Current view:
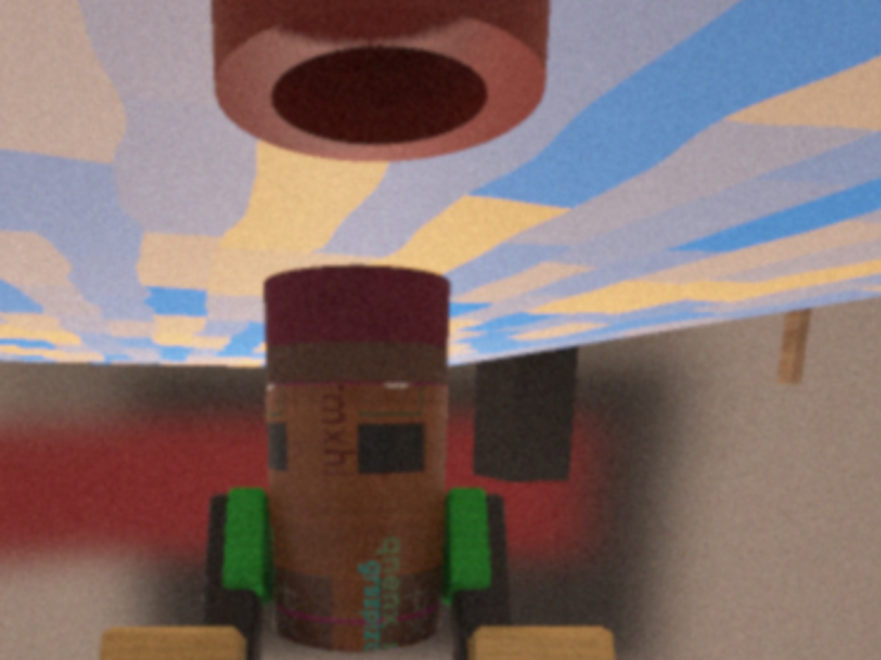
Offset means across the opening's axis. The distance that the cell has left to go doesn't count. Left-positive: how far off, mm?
2.8 mm
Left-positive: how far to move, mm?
-2.8 mm
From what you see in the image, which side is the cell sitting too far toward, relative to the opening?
The left
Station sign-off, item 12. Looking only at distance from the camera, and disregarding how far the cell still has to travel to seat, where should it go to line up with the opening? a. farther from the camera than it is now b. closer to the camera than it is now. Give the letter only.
b
